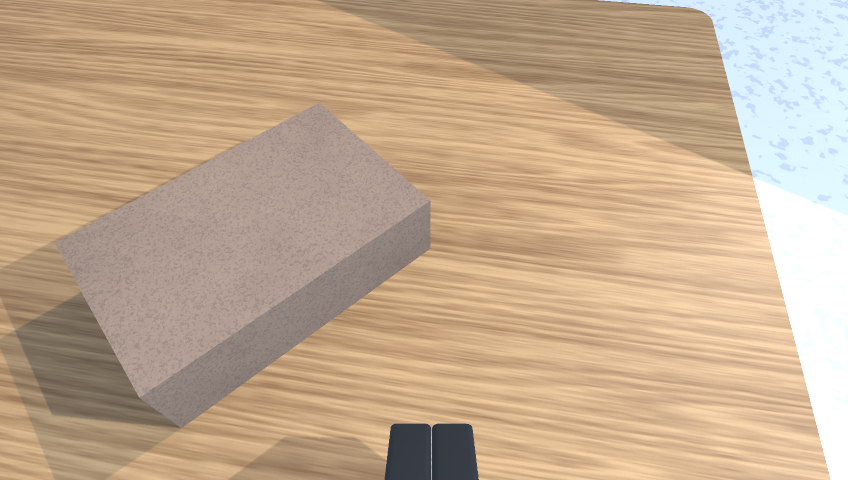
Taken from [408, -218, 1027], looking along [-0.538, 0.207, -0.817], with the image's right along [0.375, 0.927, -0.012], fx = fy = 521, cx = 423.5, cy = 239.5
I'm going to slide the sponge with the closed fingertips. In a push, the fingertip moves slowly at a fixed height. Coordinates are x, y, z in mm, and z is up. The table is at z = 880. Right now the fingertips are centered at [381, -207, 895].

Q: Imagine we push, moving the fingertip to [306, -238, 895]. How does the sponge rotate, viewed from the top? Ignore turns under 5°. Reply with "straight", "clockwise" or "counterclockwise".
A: clockwise

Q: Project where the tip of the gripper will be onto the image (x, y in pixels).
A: [243, 258]

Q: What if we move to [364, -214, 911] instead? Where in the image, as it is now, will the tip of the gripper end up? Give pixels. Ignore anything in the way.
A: [373, 381]
